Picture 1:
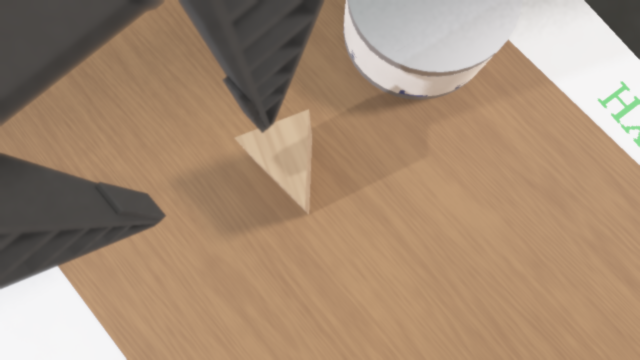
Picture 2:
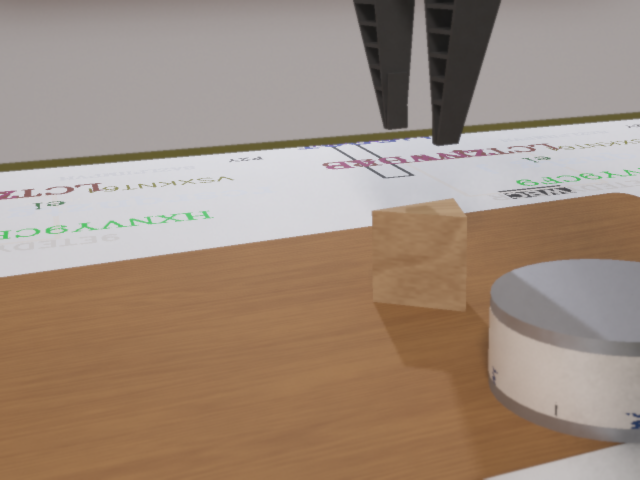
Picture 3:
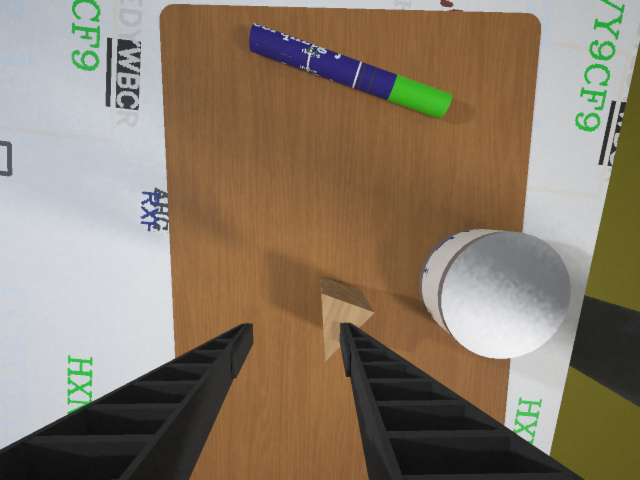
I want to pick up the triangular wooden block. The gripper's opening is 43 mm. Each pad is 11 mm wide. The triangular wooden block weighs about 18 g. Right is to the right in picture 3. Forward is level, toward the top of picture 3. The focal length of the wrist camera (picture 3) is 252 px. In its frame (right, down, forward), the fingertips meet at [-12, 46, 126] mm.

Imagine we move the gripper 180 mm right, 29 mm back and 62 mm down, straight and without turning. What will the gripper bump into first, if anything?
The can
